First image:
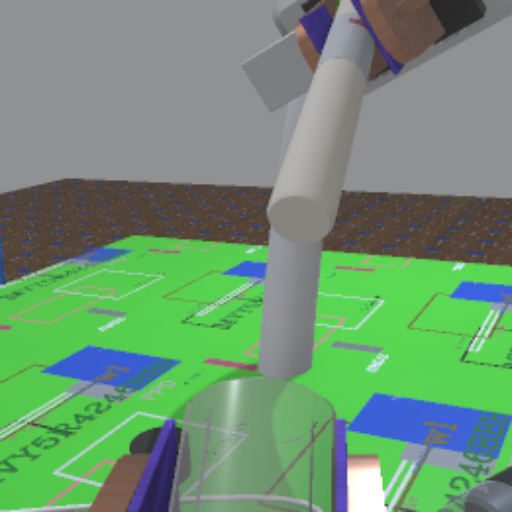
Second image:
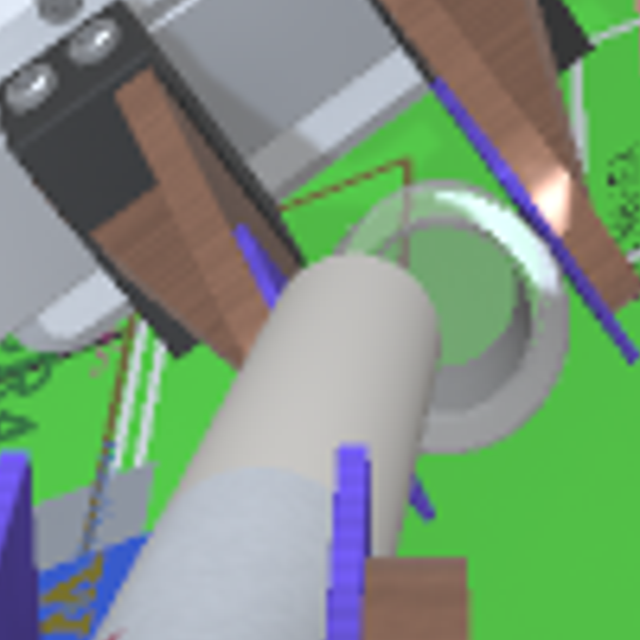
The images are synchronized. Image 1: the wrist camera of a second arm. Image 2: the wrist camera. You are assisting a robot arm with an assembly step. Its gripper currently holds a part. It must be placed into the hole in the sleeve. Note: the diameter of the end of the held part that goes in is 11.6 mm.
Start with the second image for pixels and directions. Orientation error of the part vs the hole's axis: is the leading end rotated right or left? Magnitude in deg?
right, 3.3°
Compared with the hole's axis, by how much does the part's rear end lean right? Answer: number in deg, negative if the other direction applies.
-3.3
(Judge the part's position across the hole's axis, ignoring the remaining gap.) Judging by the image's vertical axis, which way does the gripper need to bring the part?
Down
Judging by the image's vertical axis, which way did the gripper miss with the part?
Up
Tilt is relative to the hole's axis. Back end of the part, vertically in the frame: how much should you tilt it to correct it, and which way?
9.8°, up
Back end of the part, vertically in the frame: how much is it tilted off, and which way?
9.8°, down
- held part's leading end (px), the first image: [299, 220]
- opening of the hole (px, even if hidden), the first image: [261, 416]
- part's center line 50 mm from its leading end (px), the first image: [341, 74]
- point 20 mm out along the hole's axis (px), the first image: [271, 297]
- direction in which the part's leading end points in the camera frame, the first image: [-0.15, 0.59, -0.80]
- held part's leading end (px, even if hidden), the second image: [355, 338]
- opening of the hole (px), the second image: [442, 320]
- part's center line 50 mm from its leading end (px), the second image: [250, 620]
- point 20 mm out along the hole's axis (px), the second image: [442, 340]
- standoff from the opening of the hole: 32.7 mm
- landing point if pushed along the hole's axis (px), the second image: [370, 306]
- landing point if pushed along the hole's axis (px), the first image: [289, 399]
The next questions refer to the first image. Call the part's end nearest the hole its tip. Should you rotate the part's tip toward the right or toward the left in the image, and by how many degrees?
Toward the right, 9.0°
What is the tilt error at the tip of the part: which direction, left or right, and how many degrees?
Left, 9.0°
